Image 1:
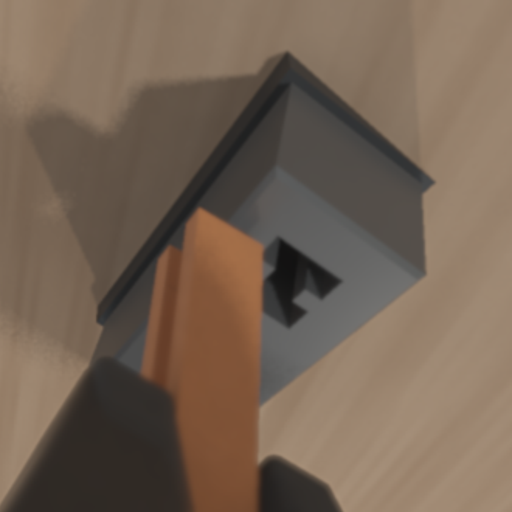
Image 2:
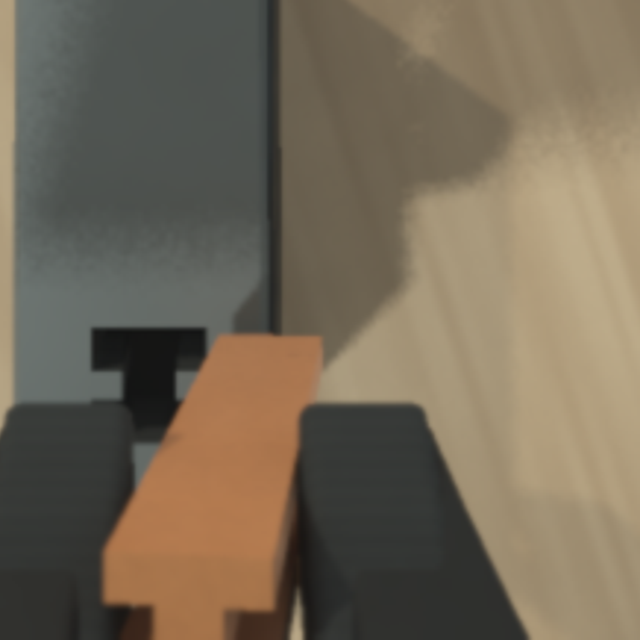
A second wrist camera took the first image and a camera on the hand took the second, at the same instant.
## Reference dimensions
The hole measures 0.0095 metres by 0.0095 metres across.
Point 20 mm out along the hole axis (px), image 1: (265, 409)
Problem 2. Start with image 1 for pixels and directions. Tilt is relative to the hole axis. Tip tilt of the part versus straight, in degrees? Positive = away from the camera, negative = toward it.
-3°
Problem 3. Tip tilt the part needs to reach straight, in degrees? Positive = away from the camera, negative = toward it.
+3°
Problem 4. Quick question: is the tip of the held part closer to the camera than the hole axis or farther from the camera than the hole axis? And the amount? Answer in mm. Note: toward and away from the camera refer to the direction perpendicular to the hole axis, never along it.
4.3 mm closer
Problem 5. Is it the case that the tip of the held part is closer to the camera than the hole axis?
Yes
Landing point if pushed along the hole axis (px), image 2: (269, 380)
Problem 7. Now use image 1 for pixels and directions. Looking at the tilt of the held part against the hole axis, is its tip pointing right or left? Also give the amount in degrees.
6 deg left
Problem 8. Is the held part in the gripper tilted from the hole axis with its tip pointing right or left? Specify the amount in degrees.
6 deg left
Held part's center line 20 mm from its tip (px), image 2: (245, 466)
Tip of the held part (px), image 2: (270, 387)
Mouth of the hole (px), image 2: (148, 385)
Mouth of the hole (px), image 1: (283, 285)
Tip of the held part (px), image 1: (209, 252)
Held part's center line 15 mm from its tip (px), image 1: (200, 350)
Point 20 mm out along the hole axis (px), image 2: (134, 463)
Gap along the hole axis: 2.2 mm
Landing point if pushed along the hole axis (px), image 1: (212, 240)
